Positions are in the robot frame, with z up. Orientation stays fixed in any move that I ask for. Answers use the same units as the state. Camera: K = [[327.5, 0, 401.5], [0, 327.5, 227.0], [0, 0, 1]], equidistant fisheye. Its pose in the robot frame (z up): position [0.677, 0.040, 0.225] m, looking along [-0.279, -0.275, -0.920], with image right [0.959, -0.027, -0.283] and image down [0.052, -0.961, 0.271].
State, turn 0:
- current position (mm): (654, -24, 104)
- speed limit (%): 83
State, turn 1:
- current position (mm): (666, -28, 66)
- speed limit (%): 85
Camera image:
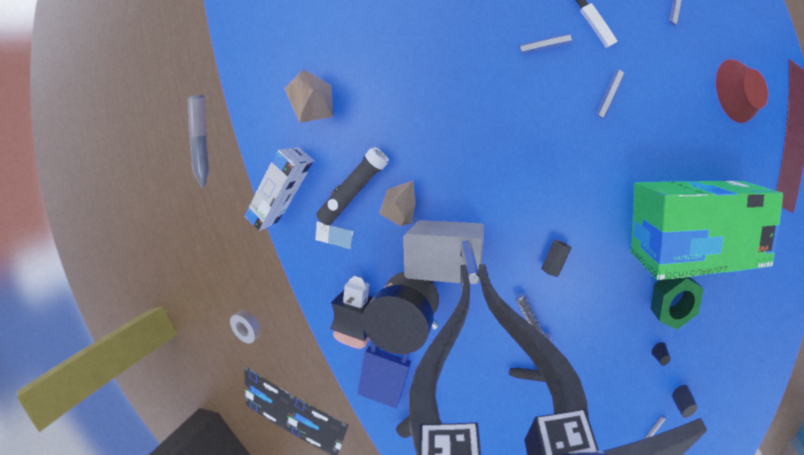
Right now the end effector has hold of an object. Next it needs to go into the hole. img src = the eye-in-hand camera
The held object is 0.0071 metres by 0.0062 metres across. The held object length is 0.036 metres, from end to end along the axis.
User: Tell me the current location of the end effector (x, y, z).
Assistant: (666, -28, 66)
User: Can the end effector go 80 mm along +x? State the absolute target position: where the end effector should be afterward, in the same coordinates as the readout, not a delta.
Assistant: (746, -28, 66)
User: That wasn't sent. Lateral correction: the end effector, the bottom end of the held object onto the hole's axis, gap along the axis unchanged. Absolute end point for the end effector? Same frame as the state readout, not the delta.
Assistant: (666, -34, 66)
